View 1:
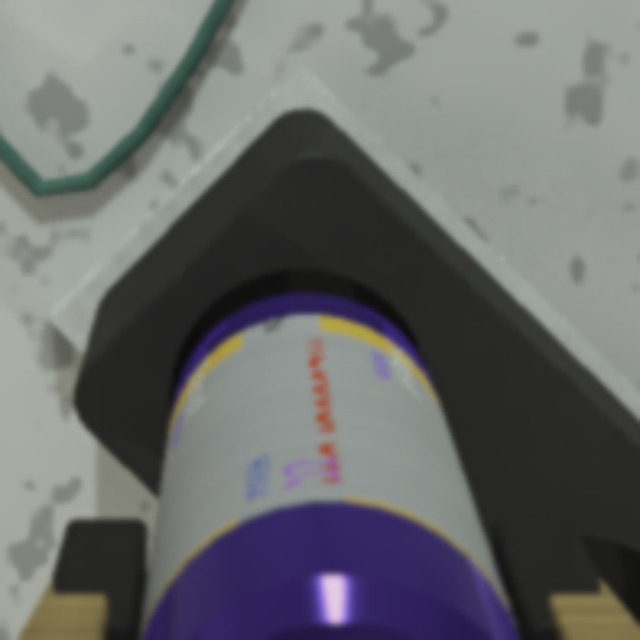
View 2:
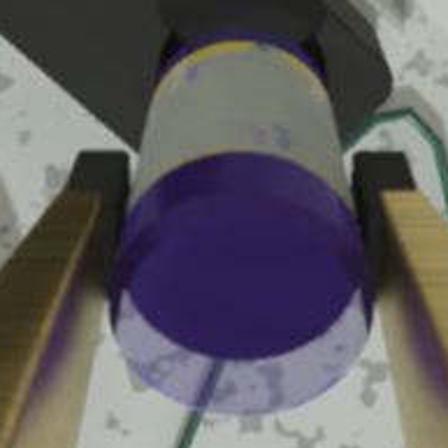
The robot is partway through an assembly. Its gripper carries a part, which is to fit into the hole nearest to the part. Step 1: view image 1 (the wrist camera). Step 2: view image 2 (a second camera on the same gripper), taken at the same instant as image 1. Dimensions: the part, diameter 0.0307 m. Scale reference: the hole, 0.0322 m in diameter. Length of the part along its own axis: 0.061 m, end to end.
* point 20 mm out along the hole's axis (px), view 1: (310, 481)
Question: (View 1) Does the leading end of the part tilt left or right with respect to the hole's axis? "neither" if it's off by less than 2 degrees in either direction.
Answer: neither
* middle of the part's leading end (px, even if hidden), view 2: (240, 106)
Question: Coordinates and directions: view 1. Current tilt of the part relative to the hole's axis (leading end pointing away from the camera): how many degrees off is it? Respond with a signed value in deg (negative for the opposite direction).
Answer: 1.0
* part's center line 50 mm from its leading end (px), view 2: (240, 265)
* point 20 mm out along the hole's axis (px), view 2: (239, 126)
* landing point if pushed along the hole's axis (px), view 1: (300, 388)
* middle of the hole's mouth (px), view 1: (300, 398)
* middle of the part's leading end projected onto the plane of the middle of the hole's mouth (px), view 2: (241, 89)
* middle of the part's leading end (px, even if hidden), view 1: (304, 419)
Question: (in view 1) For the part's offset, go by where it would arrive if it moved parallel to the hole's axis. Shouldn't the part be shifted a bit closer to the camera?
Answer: No
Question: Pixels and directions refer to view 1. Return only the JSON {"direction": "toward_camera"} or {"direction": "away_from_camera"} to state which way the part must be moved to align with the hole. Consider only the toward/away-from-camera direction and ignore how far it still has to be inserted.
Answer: {"direction": "away_from_camera"}
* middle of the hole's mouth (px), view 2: (241, 83)
